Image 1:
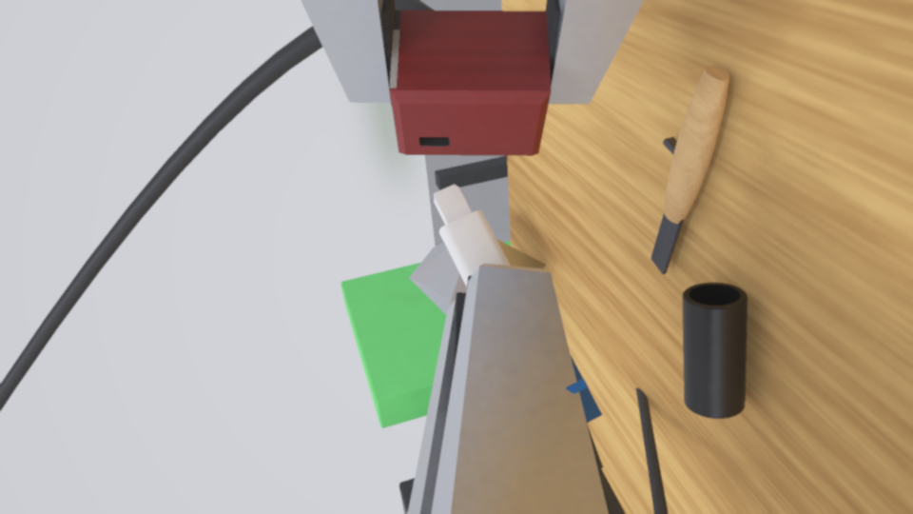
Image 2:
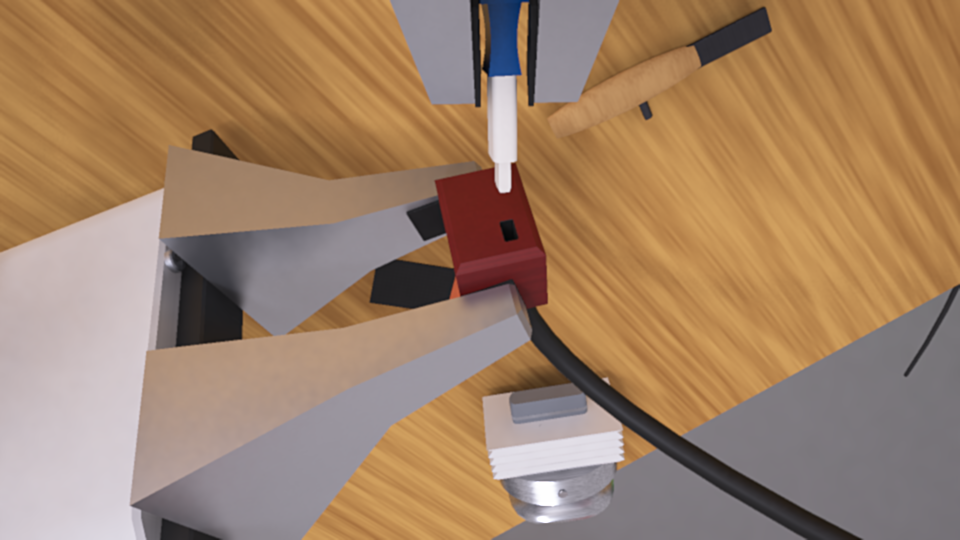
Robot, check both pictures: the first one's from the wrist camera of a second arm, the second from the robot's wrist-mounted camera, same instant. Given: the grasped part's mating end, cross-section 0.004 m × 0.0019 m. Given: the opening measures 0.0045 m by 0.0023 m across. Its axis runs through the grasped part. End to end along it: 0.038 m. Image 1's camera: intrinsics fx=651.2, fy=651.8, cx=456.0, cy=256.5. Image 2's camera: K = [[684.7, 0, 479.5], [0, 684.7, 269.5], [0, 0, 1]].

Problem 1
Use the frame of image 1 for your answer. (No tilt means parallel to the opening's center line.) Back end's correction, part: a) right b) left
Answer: b
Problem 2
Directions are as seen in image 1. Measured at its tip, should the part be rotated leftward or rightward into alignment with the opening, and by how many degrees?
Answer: Rightward, 27°
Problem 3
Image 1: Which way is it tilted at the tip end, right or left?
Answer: left
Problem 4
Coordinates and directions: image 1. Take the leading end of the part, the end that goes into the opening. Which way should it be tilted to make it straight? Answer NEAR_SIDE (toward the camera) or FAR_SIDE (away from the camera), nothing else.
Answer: FAR_SIDE
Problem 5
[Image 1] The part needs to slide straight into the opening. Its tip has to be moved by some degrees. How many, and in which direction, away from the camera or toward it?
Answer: 9 degrees, away from the camera.
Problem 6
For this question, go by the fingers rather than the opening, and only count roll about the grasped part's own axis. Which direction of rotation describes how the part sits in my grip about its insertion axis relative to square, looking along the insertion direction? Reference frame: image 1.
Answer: Counterclockwise
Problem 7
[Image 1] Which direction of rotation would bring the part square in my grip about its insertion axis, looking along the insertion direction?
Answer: Clockwise
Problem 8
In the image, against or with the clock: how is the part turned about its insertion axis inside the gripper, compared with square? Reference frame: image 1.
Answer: against the clock
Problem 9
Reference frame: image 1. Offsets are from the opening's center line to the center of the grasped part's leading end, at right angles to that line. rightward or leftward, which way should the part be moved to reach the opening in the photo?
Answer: leftward
